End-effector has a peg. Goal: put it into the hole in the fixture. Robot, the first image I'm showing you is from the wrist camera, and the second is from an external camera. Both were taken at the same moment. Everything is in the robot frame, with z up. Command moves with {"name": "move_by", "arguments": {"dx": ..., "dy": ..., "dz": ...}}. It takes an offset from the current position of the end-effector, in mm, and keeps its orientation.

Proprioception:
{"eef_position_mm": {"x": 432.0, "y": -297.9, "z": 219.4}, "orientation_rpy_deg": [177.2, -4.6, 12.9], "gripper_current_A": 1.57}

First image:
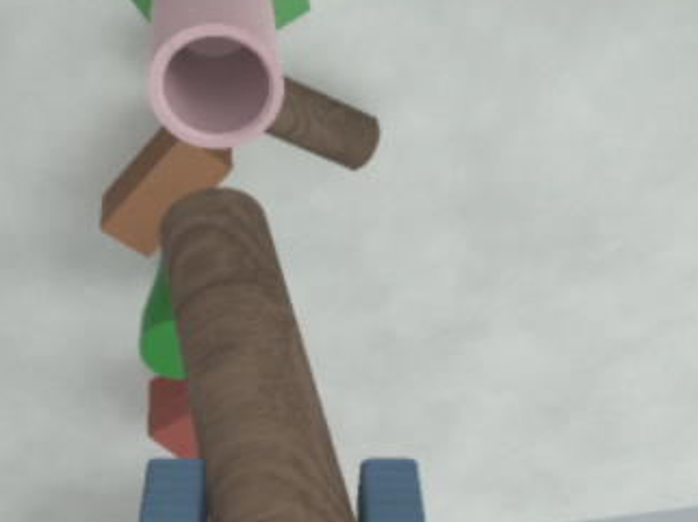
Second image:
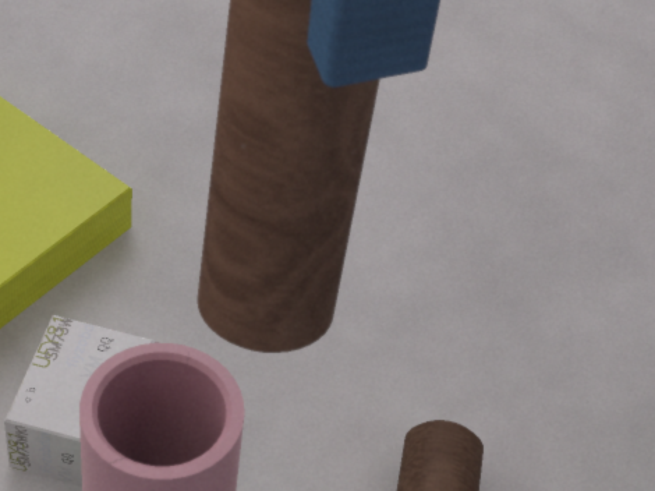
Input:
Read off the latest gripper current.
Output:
1.57 A
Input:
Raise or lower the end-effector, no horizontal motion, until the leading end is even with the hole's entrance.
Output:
{"name": "move_by", "arguments": {"dx": 0.0, "dy": 0.0, "dz": -24.0}}
